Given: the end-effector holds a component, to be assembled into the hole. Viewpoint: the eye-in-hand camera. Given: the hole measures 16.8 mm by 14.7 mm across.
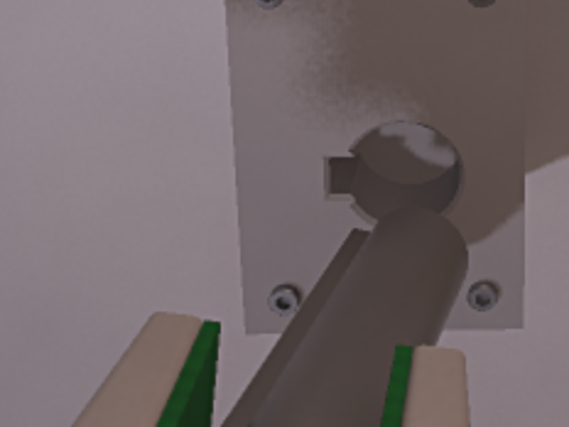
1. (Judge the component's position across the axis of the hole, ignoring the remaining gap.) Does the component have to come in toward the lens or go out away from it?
in
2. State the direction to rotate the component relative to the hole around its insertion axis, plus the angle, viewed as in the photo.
counterclockwise, 8.4°
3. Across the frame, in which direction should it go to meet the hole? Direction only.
left
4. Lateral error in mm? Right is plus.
3.4 mm
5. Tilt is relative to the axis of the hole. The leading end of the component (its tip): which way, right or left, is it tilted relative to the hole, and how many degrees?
Right, 12.0°
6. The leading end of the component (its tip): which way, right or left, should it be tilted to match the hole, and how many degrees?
Left, 12.0°
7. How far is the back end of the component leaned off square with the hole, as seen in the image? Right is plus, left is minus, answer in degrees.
-12.0°
